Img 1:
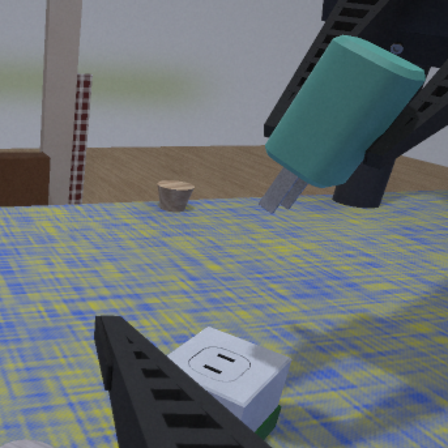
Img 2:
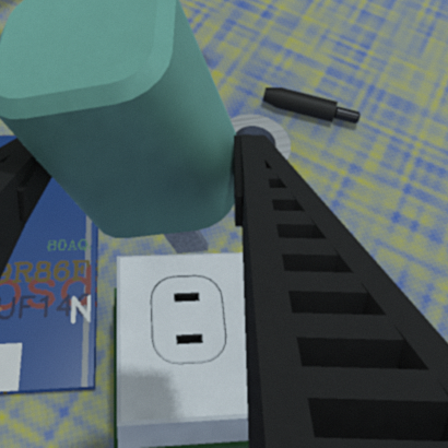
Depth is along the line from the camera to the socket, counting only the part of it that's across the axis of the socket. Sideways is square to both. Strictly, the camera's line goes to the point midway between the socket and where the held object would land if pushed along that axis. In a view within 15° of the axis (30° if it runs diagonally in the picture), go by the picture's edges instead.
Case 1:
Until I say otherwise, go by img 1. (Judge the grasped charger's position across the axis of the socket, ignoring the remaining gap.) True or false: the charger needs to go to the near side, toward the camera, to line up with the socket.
True
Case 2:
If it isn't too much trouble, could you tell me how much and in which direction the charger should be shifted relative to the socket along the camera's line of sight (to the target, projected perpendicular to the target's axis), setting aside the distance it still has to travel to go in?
5 mm toward the camera
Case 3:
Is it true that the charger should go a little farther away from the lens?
No
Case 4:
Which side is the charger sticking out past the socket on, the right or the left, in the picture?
right
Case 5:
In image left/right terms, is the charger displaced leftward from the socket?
No
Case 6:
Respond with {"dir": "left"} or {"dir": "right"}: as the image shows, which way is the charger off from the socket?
{"dir": "right"}
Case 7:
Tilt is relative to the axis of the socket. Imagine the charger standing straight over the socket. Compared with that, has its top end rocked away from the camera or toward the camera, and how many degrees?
Toward the camera, 7 degrees.
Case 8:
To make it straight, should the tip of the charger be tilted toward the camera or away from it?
The tip should be tilted 7° toward the camera.
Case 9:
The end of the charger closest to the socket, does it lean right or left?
It leans left.
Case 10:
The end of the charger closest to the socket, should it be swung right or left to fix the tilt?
It should be swung right.
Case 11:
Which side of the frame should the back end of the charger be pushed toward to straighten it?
Left
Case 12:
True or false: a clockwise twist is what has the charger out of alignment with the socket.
True
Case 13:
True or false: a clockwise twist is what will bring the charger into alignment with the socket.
False
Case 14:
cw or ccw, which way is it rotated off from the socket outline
cw
